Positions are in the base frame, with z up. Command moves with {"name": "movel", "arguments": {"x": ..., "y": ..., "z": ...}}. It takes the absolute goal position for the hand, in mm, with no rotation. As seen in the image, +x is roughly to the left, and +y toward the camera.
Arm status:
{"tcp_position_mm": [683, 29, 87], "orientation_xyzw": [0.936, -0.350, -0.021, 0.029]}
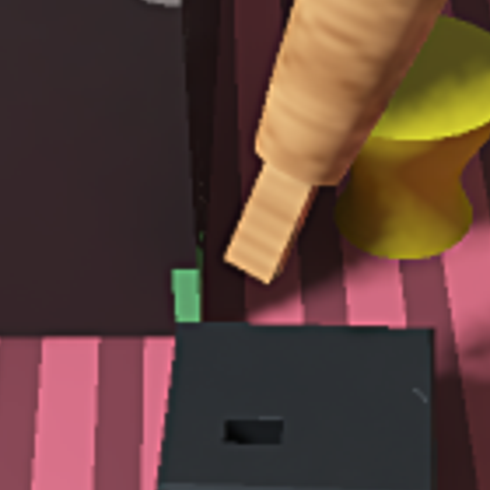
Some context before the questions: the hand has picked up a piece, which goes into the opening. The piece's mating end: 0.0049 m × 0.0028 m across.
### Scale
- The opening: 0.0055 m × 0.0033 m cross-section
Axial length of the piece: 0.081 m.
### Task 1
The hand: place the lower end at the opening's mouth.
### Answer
{"name": "movel", "arguments": {"x": 682, "y": 40, "z": 76}}
